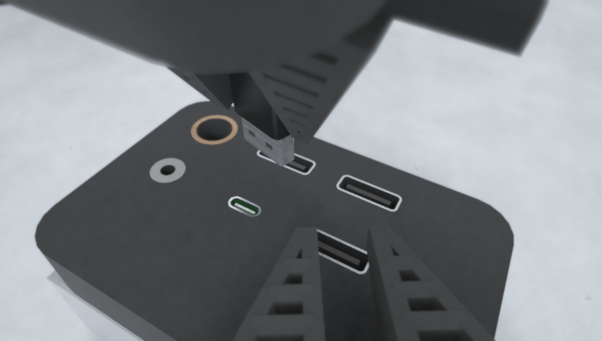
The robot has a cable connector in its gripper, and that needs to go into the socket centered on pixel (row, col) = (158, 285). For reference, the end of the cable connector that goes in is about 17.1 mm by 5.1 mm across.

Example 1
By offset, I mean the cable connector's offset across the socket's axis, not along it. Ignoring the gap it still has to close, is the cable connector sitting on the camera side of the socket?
Yes

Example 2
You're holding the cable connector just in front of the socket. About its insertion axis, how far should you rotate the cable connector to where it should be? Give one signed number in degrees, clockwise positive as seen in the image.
-18°

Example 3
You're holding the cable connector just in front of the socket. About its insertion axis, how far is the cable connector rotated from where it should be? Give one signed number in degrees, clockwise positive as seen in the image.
+18°

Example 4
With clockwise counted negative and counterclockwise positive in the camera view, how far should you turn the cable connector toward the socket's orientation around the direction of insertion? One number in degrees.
+18°

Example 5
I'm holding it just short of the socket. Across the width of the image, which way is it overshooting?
To the left.

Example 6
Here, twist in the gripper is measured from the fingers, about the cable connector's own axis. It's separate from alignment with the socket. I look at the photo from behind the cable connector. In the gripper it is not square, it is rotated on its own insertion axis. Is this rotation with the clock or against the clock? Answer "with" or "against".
with

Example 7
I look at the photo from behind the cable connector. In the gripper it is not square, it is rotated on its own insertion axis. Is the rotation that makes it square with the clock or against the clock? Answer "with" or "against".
against

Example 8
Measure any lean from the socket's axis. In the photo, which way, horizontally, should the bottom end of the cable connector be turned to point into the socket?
Left
